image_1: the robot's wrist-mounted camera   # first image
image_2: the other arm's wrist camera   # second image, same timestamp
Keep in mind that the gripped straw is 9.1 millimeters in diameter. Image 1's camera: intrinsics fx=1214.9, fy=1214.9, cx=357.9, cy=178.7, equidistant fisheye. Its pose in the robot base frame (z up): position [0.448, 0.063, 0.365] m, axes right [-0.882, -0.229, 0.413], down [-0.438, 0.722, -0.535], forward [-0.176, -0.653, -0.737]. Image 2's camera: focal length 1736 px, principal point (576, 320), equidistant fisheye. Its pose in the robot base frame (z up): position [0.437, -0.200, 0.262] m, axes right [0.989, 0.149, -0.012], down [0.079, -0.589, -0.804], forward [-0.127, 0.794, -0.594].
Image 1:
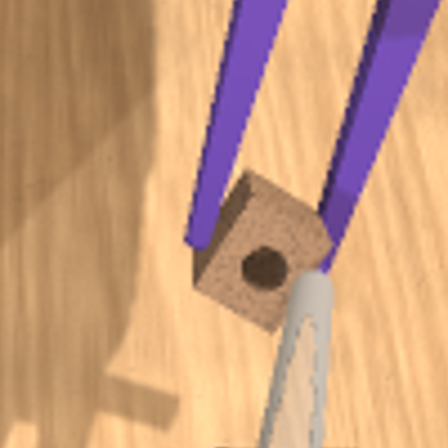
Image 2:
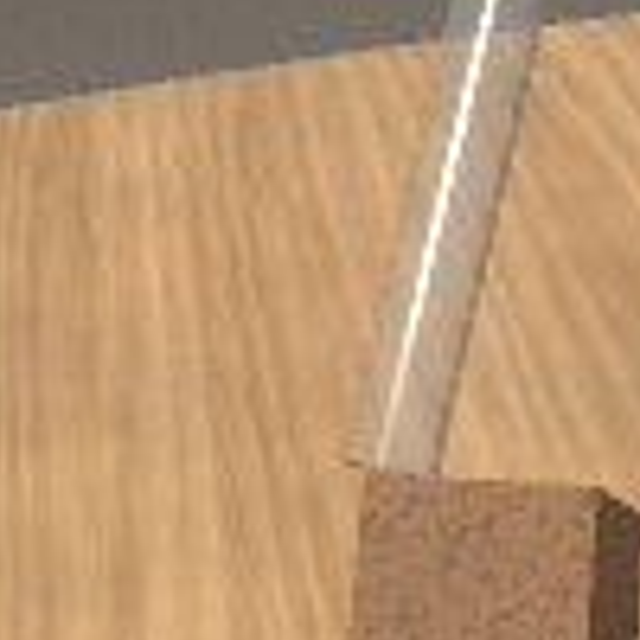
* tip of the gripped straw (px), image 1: (312, 290)
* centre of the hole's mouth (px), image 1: (264, 269)
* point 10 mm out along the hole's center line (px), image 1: (267, 282)
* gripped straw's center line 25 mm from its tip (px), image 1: (308, 320)
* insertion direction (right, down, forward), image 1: [-0.13, -0.19, 0.97]
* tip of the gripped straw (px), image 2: (388, 472)
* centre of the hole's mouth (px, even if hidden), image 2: (507, 496)
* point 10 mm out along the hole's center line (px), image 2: (516, 386)
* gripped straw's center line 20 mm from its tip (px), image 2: (437, 262)
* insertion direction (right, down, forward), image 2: [-0.07, 0.98, -0.20]
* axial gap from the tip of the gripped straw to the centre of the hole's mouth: 1.4 mm
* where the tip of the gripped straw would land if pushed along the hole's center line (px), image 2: (386, 487)
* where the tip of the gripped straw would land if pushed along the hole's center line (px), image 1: (311, 289)
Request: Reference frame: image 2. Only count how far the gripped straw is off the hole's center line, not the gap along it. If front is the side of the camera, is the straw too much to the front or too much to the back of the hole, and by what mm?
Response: Too much to the back, 1.5 mm.
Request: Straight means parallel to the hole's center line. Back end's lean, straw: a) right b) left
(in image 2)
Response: a
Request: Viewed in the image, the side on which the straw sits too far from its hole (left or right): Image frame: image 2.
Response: Left
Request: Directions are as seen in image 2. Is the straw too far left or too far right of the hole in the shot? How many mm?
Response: Left, 11.0 mm
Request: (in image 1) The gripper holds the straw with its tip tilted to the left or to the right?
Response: The tip is tilted to the right.
